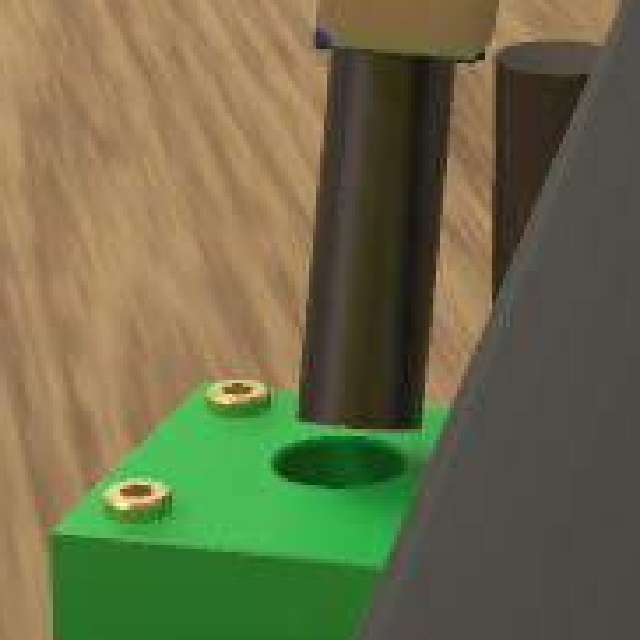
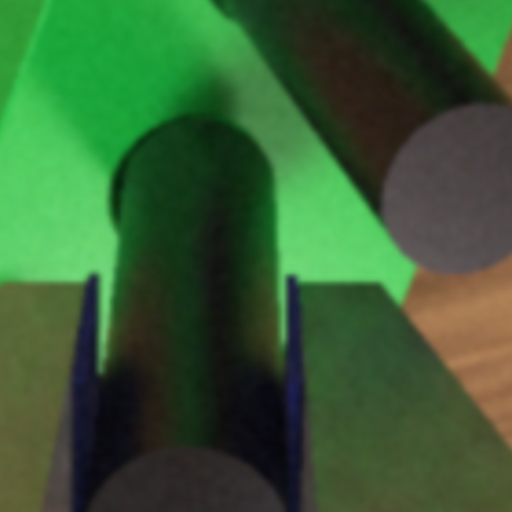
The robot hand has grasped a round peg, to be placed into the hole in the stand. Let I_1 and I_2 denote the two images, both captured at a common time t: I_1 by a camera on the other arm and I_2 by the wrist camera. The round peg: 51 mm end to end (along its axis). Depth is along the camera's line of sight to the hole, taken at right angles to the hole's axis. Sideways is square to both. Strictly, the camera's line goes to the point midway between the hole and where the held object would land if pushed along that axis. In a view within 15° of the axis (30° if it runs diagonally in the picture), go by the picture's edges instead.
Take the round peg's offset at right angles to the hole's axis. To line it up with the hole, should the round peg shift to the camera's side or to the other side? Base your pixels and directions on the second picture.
the other side
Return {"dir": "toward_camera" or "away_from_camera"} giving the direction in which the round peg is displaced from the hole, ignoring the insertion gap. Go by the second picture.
{"dir": "toward_camera"}
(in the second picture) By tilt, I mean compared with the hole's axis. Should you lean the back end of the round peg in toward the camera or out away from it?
away
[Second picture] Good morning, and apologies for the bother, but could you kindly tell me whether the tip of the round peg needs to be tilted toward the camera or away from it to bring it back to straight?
Toward
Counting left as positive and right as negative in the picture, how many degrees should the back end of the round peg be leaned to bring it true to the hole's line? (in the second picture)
-11.4°
